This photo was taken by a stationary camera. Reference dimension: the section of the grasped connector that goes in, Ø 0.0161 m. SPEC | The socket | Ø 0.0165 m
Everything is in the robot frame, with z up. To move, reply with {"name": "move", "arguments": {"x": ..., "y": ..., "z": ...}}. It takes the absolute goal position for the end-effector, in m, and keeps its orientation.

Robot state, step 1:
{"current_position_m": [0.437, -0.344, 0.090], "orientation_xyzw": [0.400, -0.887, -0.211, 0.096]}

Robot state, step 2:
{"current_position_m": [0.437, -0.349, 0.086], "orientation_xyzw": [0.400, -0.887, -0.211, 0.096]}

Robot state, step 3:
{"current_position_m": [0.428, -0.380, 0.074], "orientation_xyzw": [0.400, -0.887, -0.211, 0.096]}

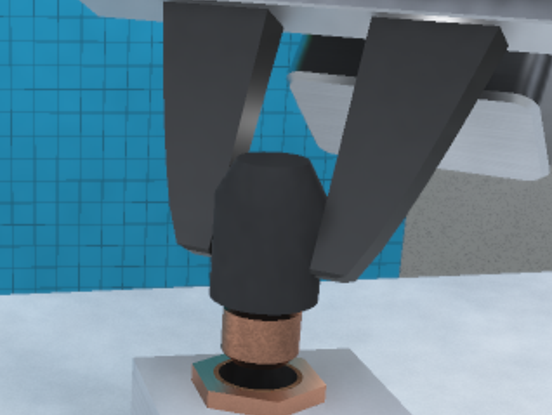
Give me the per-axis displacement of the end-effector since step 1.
[-0.009, -0.036, -0.016]
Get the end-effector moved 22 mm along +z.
{"name": "move", "arguments": {"x": 0.428, "y": -0.380, "z": 0.096}}
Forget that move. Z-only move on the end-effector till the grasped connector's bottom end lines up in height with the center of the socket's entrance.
{"name": "move", "arguments": {"x": 0.428, "y": -0.380, "z": 0.071}}
